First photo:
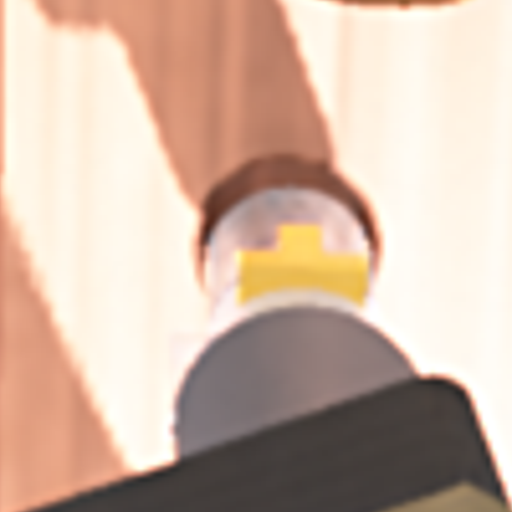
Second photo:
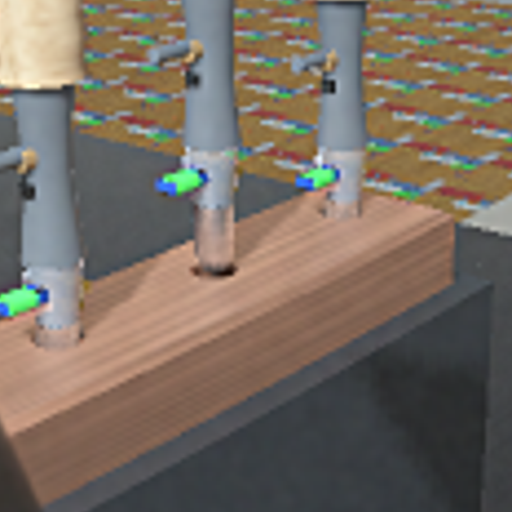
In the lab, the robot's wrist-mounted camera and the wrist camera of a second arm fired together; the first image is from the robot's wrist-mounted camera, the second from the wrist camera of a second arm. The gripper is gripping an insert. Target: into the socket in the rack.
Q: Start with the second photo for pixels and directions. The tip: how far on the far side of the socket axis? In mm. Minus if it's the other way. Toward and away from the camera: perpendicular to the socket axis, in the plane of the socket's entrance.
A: 0.1
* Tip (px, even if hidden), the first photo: x=286, y=244
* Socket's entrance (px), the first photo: x=287, y=246
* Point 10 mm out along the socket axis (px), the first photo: x=293, y=326
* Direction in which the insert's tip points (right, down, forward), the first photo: [-0.04, -0.35, 0.93]
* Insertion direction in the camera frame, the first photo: [-0.04, -0.36, 0.93]
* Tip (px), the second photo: x=214, y=268
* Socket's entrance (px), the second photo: x=214, y=269
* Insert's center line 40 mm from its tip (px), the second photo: x=209, y=30
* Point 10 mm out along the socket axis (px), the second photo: x=213, y=212
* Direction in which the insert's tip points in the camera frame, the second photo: [0.04, 0.96, 0.27]
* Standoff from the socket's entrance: 0.2 mm
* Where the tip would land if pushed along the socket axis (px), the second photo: x=214, y=269
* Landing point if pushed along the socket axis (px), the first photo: x=286, y=243
